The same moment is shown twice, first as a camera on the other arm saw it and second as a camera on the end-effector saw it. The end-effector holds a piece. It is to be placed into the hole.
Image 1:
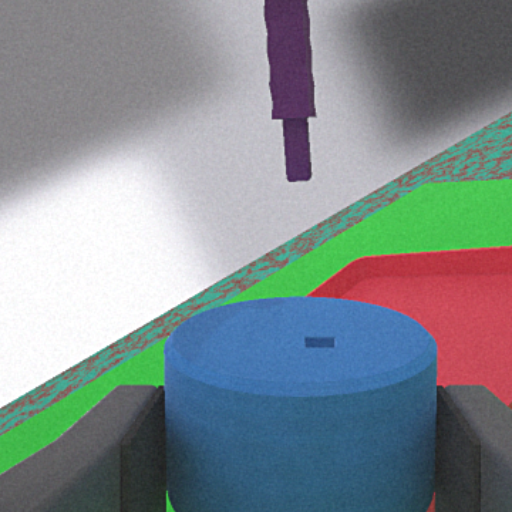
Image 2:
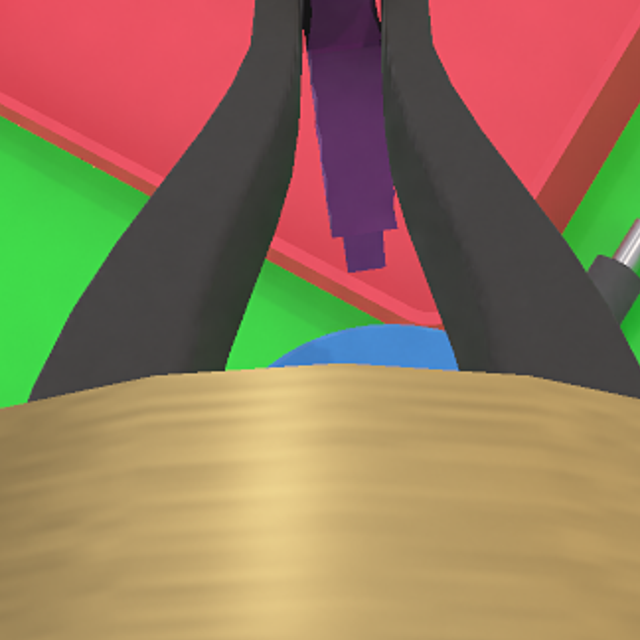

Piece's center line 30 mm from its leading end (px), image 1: [288, 20]
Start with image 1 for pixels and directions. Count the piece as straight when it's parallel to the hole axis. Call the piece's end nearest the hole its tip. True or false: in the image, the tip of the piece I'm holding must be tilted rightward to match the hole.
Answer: False
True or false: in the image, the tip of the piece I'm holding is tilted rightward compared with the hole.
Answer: True
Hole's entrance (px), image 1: [320, 341]
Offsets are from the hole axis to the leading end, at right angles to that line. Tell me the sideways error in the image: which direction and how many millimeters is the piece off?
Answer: Left, 4 mm
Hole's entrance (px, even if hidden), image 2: [435, 513]
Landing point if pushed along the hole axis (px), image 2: [362, 375]
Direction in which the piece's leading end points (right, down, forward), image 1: [0.07, 0.99, 0.08]
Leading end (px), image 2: [364, 257]
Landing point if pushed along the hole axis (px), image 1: [299, 306]
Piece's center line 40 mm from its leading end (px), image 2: [339, 9]
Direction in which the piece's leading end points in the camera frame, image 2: [0.07, 0.71, 0.70]
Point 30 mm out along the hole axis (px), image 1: [321, 157]
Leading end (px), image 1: [299, 180]
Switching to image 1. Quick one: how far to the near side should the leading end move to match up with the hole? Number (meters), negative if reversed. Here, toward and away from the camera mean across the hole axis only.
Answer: 0.020
